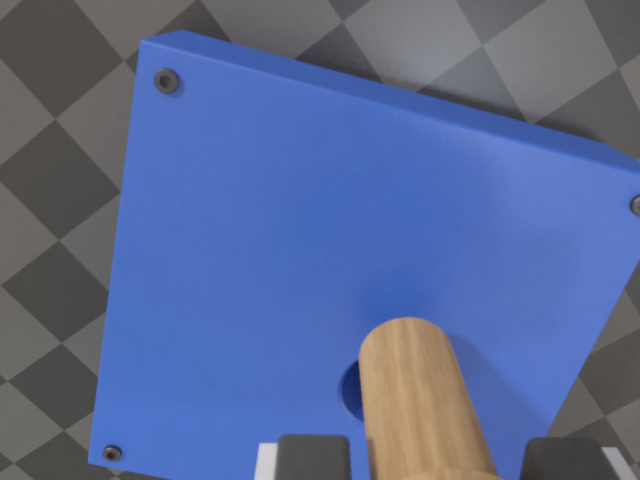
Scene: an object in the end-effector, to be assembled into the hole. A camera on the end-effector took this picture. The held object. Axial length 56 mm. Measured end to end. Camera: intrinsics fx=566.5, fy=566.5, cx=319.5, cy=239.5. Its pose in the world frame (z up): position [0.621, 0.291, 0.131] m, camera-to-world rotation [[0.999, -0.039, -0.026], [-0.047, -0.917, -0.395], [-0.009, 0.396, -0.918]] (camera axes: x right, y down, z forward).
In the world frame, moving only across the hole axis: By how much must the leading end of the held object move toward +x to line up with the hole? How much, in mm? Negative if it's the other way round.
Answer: -2.2
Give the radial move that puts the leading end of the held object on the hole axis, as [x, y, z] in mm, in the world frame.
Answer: [-2.2, -15.8, 0.0]
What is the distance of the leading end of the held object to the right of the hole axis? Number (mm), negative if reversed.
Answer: +4.7
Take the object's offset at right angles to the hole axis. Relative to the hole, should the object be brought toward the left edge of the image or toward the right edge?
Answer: It should be brought toward the left edge.
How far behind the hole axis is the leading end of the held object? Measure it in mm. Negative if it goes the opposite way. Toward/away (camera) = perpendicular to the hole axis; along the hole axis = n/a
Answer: -15.3
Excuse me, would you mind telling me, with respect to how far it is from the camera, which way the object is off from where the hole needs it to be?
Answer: Too near the camera
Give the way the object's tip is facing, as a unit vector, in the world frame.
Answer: [0.00, 0.00, -1.00]
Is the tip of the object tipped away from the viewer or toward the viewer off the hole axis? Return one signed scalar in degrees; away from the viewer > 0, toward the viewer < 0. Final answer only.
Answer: 0
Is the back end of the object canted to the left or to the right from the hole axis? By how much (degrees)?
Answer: 0°
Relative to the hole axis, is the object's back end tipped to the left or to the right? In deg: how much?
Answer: 0°
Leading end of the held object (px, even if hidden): (405, 354)
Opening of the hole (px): (389, 392)
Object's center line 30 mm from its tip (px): (431, 474)
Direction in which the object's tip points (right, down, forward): [0.01, -0.40, 0.92]
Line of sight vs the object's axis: 36°
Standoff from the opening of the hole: 8.5 mm
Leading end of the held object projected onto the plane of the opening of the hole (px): (399, 330)
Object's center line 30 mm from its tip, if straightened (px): (431, 474)
